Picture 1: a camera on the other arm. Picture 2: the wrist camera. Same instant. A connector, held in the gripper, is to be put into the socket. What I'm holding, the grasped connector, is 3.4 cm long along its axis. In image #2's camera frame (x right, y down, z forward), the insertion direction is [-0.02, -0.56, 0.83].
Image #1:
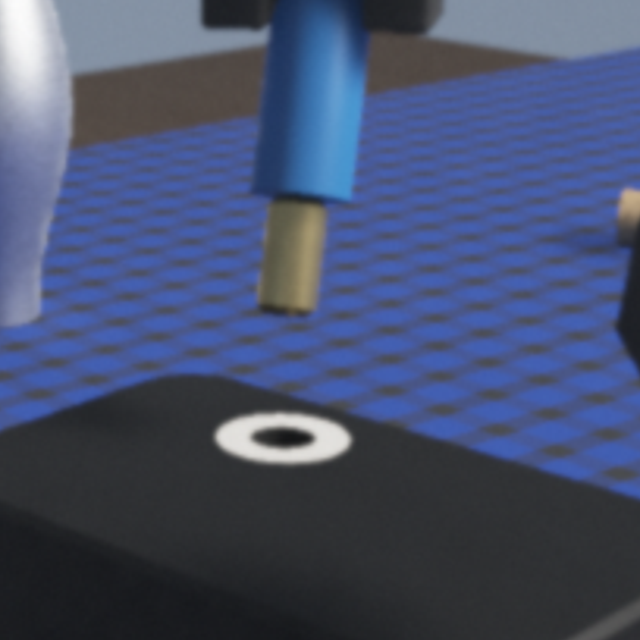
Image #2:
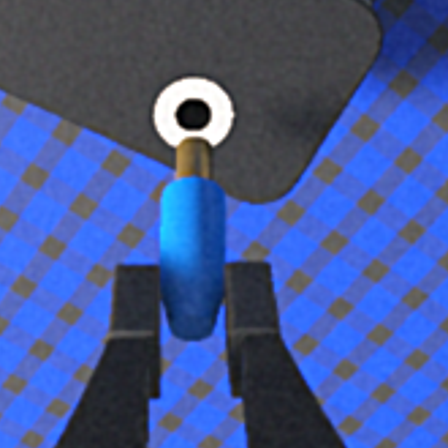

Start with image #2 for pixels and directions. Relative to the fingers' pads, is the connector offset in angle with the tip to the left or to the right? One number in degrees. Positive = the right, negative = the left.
2
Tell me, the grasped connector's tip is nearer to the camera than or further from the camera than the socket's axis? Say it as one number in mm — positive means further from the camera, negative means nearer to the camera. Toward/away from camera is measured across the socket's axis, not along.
-0.1
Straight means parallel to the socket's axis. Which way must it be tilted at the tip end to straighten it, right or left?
left
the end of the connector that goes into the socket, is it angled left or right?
right
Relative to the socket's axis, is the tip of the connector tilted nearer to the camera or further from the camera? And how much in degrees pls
20° nearer
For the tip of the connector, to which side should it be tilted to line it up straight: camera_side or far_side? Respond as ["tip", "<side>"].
["tip", "far_side"]
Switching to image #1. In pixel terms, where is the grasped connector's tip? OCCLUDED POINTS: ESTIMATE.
(284, 316)
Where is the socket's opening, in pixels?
(282, 437)
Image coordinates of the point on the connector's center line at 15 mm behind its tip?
(304, 153)
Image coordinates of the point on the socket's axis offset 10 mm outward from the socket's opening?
(284, 336)
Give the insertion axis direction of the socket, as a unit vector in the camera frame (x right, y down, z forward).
[0.04, 0.95, 0.31]
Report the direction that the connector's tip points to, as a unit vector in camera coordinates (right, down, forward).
[-0.12, 0.99, -0.01]
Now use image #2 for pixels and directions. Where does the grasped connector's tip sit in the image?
(195, 144)
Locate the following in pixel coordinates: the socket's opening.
(193, 114)
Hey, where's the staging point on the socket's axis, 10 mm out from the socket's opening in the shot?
(194, 140)
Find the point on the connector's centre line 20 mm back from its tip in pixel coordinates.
(193, 247)
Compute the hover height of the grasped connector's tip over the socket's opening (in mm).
11.9
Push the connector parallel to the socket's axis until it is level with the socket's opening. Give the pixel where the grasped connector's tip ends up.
(193, 114)
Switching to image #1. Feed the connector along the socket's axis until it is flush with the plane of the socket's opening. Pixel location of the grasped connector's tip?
(282, 438)
